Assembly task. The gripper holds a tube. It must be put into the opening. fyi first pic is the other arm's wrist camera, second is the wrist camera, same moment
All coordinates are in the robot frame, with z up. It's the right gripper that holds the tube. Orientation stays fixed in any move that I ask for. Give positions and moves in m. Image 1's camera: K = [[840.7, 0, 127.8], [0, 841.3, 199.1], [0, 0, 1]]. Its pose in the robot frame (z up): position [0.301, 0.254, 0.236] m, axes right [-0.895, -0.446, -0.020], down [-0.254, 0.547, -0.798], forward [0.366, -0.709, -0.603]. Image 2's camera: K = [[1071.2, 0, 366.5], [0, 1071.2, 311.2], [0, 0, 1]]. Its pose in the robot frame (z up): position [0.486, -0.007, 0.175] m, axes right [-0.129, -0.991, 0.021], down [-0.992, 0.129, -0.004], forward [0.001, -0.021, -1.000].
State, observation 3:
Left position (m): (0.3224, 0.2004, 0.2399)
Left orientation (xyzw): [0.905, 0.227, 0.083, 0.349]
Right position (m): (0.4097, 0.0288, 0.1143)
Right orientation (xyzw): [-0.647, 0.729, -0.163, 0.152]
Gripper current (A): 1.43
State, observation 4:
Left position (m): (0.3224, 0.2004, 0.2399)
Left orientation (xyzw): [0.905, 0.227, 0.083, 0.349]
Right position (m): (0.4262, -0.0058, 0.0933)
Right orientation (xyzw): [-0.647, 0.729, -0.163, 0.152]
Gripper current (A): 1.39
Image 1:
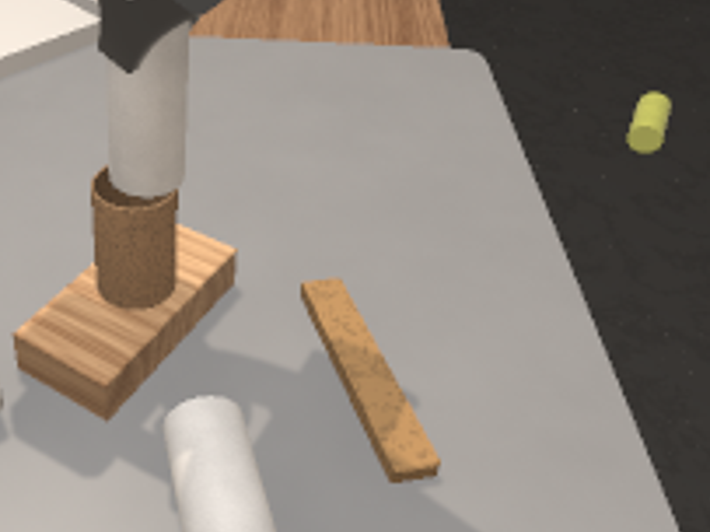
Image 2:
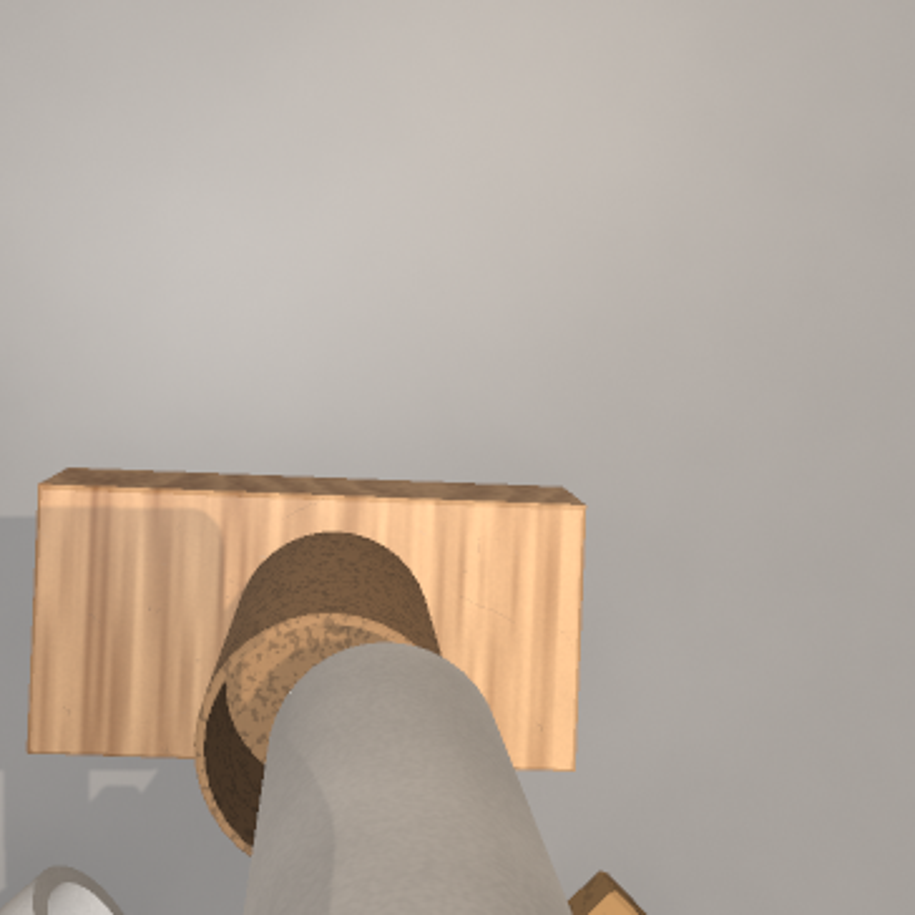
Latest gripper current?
1.39 A
